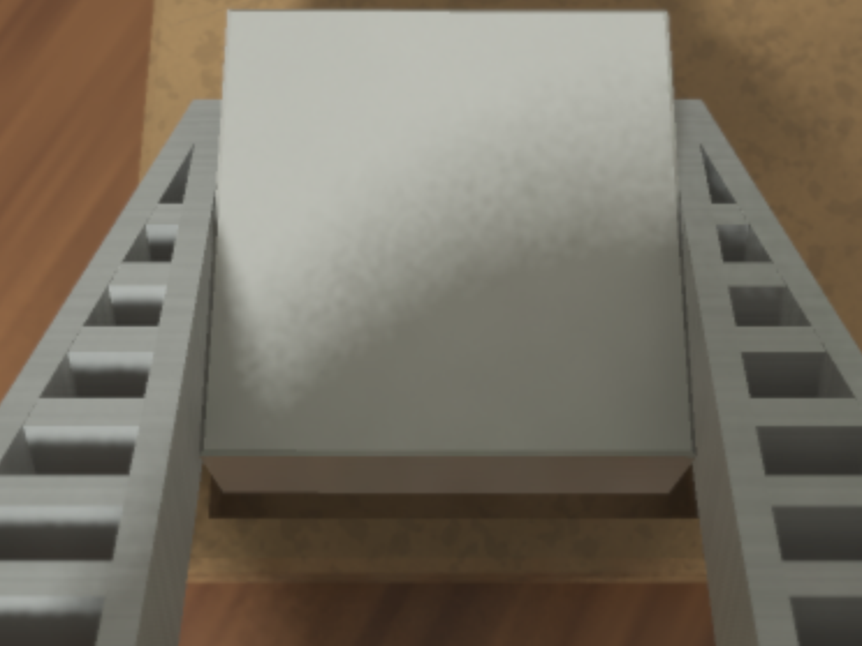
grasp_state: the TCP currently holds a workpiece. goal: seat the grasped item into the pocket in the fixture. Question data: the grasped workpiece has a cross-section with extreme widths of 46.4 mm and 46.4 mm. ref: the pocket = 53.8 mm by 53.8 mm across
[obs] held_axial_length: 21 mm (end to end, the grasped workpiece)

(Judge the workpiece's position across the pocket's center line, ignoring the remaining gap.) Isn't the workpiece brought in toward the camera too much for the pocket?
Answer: Yes
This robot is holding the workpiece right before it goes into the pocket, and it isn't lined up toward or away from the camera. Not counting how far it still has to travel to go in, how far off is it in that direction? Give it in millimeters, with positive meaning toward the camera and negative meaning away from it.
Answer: +2.5 mm
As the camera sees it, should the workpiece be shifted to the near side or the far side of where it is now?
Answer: the far side
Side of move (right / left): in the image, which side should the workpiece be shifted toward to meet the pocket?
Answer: Right
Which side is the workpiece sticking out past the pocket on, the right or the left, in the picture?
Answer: left
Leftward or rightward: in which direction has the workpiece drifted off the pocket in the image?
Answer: Leftward
